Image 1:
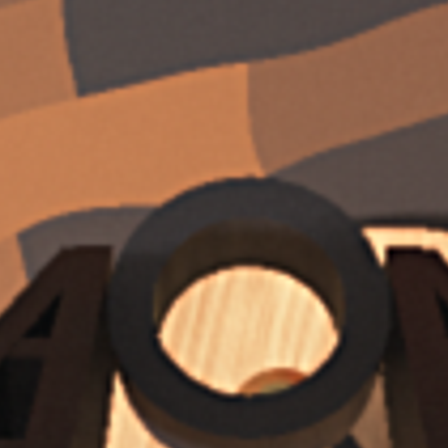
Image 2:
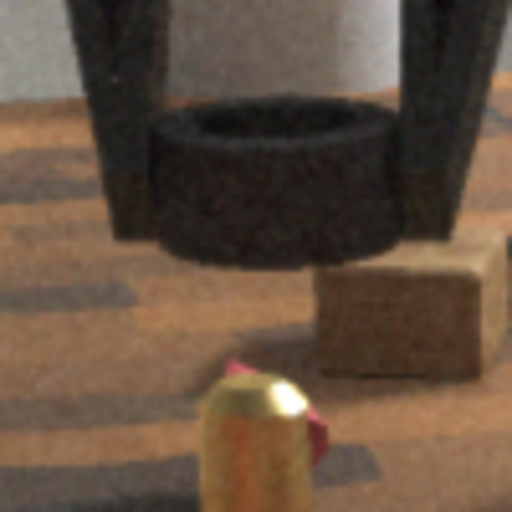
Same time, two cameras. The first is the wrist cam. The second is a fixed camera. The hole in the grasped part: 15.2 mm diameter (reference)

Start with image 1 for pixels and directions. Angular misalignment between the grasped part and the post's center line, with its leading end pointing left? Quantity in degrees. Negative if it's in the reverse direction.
0
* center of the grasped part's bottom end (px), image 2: (280, 240)
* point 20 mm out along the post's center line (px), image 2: (245, 167)

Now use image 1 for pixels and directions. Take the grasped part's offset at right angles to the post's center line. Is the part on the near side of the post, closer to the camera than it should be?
No

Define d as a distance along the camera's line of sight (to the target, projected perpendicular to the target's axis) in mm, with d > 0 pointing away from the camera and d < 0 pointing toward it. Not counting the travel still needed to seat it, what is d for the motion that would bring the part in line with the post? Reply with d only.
-2
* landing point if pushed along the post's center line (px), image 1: (248, 393)
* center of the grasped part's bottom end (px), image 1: (248, 350)
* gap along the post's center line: 14 mm
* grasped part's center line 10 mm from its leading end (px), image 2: (276, 133)
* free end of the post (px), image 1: (282, 413)

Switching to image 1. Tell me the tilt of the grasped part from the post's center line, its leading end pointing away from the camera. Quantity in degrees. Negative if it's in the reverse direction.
-2

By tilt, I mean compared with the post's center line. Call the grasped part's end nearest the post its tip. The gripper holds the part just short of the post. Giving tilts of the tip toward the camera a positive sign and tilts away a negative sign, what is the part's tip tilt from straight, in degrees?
+2°
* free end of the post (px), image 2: (252, 381)
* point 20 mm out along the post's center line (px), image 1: (286, 349)
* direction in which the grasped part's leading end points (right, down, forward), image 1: [-0.01, 0.37, 0.93]
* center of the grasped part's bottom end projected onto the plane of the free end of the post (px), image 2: (285, 387)
